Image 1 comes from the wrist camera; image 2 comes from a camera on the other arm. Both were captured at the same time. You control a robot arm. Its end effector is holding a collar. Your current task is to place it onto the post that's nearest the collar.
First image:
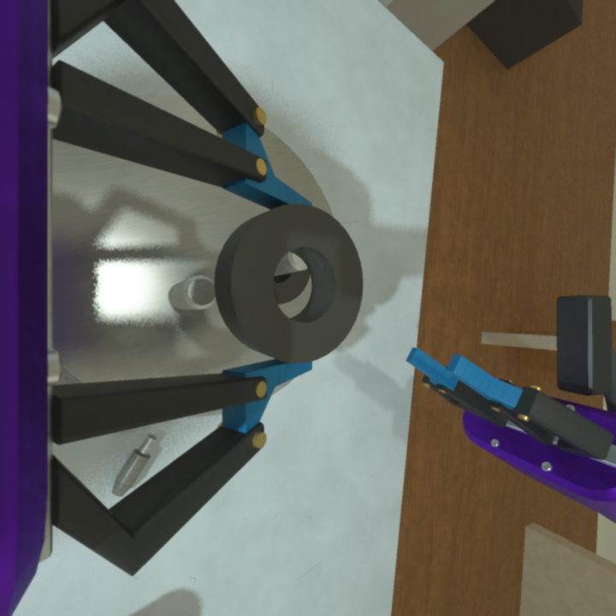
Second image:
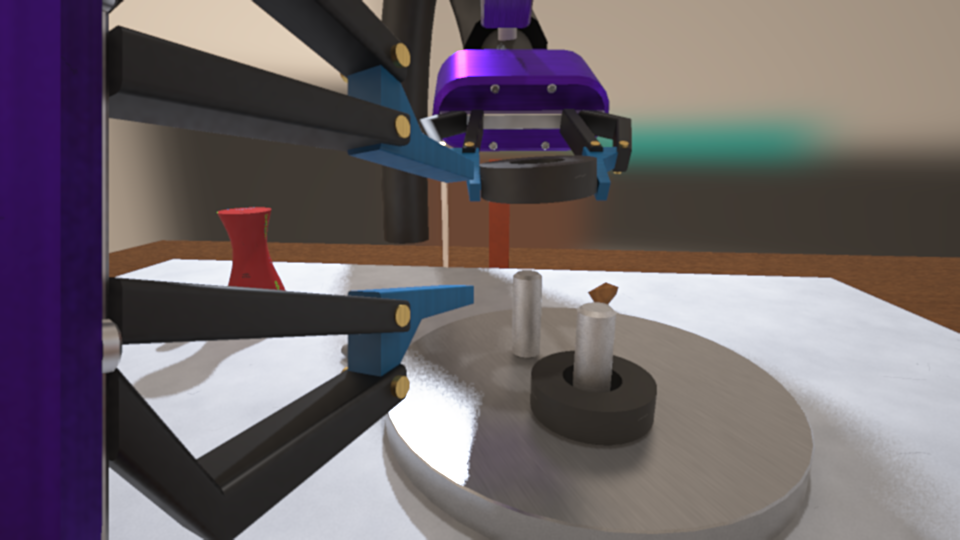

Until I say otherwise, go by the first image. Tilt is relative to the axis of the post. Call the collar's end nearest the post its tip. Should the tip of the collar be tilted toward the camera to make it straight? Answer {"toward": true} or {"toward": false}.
{"toward": false}

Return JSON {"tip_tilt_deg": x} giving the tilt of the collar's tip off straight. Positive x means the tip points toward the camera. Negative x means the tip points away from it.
{"tip_tilt_deg": 2}

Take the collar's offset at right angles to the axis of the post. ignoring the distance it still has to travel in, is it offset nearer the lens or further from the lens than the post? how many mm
further from the lens, 20.2 mm

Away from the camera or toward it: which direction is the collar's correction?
Toward the camera.

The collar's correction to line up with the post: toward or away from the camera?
Toward

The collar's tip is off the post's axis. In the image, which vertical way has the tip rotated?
Up

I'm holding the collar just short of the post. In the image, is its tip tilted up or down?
Up
